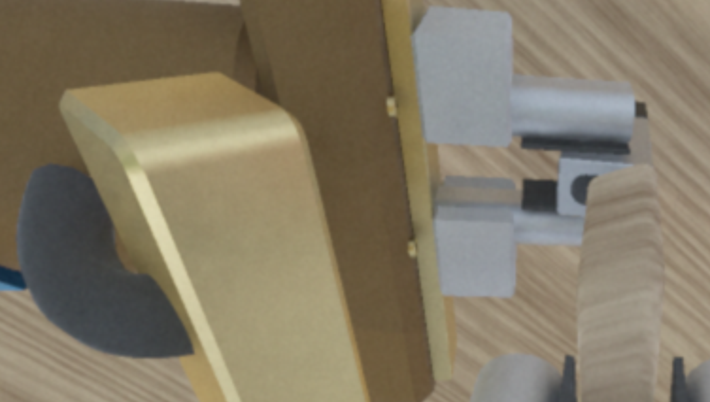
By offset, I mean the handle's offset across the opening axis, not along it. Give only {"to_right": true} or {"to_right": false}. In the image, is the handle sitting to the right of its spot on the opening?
{"to_right": true}

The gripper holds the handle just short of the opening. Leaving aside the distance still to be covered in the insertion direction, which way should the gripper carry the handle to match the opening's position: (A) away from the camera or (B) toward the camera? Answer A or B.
A

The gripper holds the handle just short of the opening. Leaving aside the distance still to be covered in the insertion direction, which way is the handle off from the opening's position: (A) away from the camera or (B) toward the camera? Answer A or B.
B

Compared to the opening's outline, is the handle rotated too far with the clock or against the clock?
against
